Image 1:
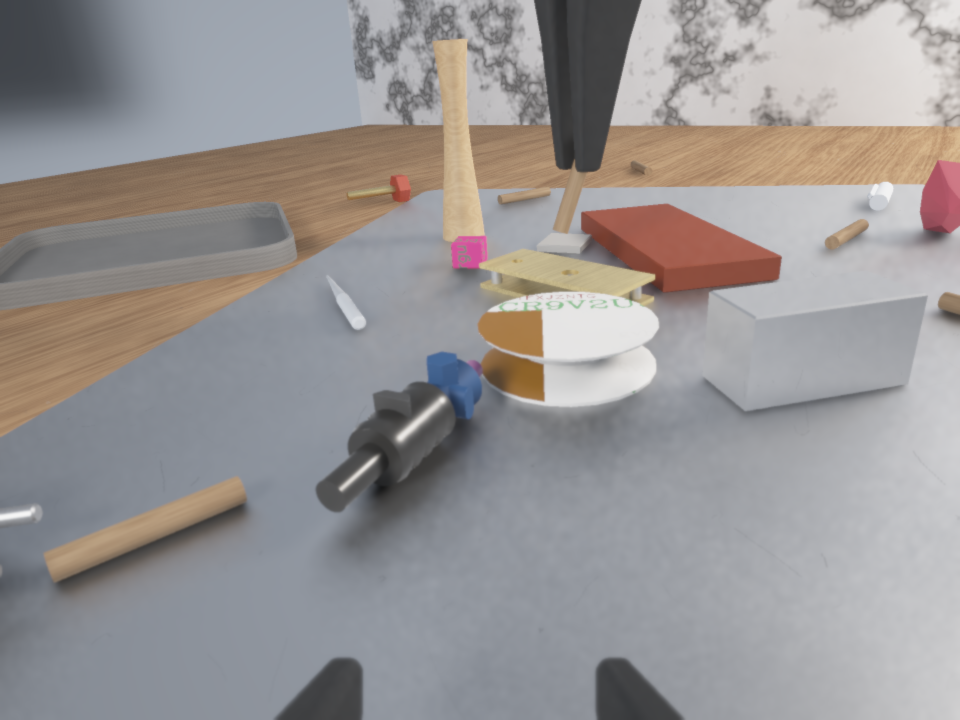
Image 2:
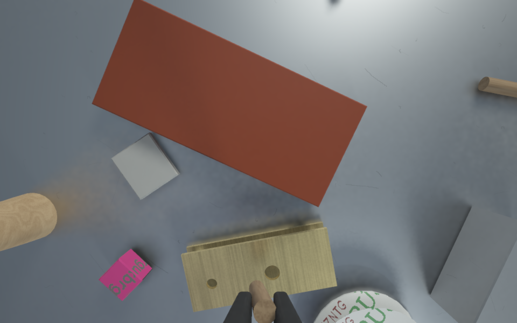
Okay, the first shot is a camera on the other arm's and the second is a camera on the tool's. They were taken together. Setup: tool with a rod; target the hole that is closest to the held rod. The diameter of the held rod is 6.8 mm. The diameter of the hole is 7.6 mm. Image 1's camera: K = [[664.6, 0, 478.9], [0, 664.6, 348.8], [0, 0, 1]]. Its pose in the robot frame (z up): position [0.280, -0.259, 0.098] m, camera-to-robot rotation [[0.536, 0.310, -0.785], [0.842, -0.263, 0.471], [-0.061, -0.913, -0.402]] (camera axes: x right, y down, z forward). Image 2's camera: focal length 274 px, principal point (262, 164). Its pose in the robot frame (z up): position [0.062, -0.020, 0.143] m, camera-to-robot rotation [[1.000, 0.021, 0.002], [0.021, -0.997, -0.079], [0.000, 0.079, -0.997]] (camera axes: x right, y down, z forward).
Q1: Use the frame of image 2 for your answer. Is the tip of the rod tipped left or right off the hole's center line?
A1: left

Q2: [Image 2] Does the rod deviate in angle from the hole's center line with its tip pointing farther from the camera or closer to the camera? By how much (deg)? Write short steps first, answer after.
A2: If it were straight, the rod would be seen about 29° from end-on
It's seen about 9° from end-on
Its back end leans 29 - 9 = 20° closer to the camera, so its tip points farther from the camera
So: farther, 20°
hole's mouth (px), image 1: (570, 272)
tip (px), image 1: (560, 231)
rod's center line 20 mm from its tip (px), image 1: (574, 185)
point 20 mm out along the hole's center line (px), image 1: (569, 226)
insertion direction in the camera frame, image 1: [0.06, 0.91, 0.40]
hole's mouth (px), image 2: (272, 272)
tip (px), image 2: (256, 288)
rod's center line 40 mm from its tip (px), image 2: (264, 310)
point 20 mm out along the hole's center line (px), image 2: (273, 295)
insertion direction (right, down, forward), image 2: [0.00, -0.08, 1.00]
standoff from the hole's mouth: 16.3 mm
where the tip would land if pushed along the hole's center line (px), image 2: (257, 271)
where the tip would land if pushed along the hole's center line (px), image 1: (560, 268)
